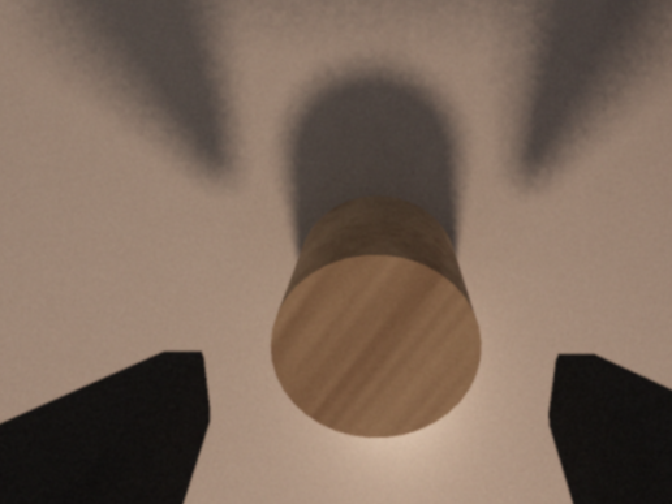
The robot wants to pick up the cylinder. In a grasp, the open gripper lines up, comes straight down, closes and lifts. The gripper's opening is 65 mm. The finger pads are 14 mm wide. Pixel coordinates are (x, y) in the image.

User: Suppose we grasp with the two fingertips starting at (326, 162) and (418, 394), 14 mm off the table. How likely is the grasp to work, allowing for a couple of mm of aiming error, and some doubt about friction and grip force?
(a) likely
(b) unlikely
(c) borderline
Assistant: a
